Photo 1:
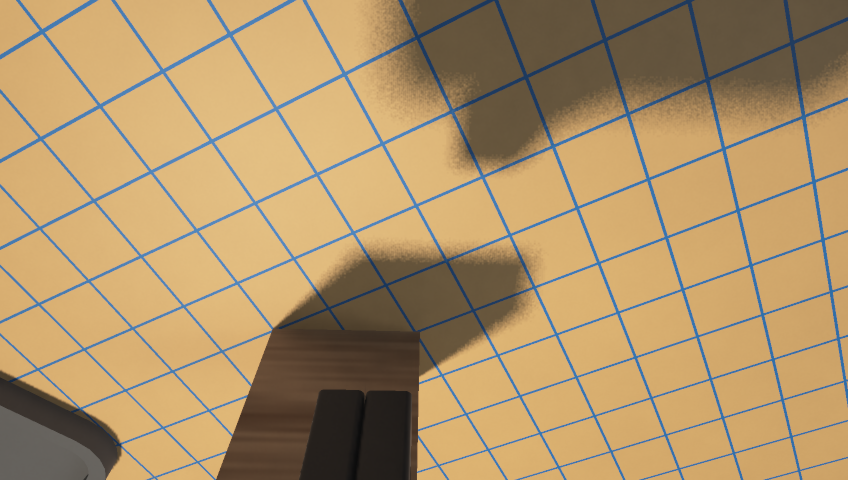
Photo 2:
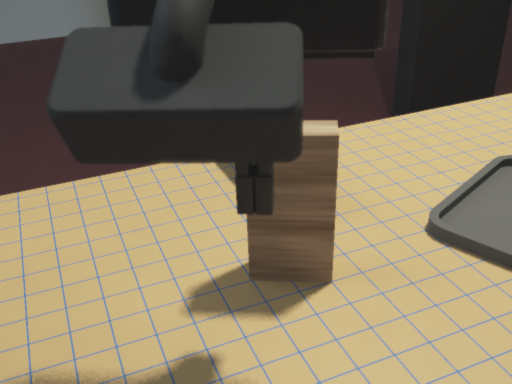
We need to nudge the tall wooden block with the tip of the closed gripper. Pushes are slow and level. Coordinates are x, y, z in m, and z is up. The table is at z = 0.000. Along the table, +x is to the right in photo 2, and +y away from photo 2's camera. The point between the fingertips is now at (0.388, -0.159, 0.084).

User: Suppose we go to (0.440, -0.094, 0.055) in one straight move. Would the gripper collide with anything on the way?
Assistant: Yes
